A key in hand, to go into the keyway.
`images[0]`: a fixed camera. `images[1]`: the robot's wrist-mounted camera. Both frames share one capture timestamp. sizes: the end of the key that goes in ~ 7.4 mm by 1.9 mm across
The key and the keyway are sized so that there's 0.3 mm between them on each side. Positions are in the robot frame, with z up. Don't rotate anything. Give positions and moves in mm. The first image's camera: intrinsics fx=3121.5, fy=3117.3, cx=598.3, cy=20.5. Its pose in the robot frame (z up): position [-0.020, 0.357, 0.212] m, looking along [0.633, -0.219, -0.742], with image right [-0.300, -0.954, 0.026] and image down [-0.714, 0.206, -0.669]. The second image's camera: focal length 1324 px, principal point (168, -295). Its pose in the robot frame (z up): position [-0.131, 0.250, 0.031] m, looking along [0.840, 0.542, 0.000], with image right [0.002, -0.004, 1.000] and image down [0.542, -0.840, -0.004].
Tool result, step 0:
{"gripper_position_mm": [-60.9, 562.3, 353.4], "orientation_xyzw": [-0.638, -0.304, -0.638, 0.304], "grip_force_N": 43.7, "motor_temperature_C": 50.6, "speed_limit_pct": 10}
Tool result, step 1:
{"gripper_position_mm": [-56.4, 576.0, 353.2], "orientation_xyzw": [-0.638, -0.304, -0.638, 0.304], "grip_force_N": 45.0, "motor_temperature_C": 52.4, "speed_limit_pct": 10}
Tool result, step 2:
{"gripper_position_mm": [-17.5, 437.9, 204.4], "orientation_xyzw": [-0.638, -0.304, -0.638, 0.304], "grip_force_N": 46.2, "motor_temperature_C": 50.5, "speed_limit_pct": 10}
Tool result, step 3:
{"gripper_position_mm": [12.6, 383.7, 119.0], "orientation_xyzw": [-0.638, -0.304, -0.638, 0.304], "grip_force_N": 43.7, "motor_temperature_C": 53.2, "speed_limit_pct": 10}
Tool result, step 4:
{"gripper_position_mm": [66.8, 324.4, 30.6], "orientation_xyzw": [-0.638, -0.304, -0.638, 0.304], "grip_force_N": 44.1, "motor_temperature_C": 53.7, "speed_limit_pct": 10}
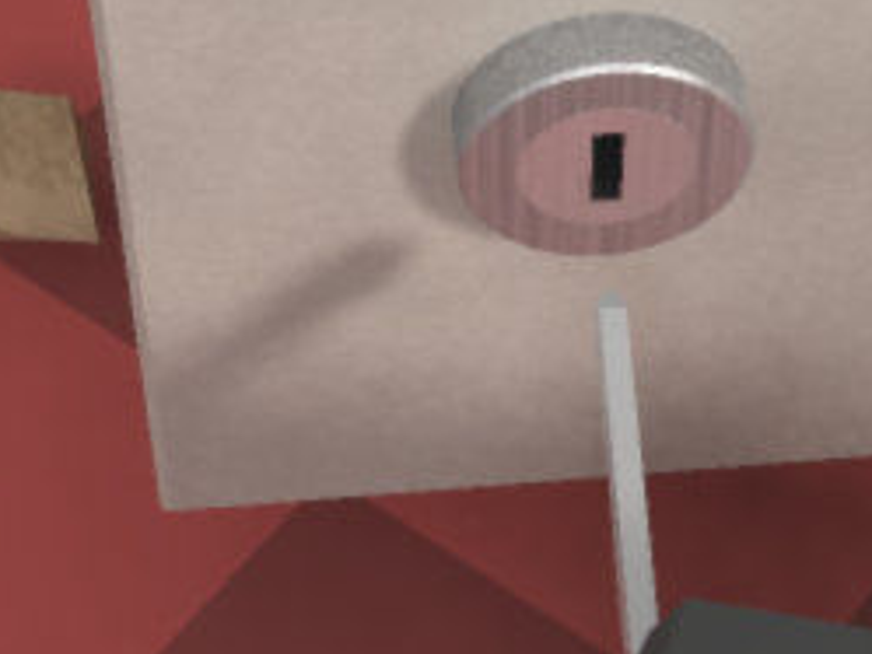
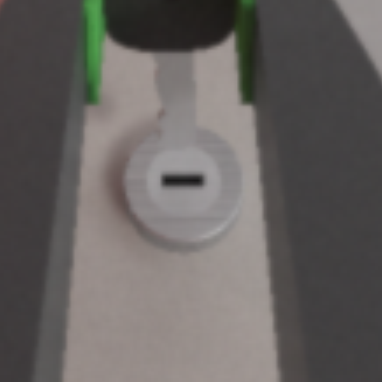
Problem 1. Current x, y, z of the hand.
[66.8, 324.4, 30.6]
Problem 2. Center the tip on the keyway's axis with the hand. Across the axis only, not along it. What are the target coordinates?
[66.6, 323.2, 32.0]
